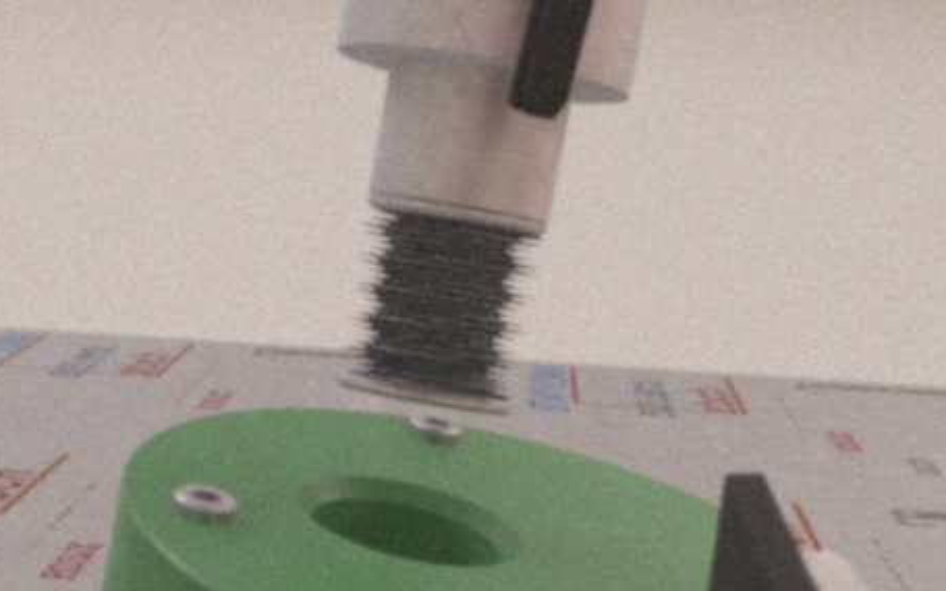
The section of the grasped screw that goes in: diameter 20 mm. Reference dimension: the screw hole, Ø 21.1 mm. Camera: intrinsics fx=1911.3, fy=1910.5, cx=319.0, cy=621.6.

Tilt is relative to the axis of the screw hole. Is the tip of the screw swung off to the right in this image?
Yes.
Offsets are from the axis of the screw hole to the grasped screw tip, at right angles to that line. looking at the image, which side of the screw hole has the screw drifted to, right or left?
left
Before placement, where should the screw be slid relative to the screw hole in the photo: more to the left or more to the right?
It should be slid more to the right.
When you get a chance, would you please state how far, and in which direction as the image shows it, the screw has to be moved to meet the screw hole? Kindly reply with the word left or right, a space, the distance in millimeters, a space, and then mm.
right 1.7 mm
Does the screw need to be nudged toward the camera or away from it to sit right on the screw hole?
Toward it
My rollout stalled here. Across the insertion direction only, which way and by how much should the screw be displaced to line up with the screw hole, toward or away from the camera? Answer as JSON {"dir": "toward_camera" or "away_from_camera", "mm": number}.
{"dir": "toward_camera", "mm": 4.3}
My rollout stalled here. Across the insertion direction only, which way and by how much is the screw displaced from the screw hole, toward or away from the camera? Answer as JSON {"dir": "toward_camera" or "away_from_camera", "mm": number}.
{"dir": "away_from_camera", "mm": 4.3}
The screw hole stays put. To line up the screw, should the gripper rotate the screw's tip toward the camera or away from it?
Rotate the tip 12° away from the camera.
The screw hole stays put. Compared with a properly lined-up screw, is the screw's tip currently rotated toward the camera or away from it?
The tip is rotated 12° toward the camera.
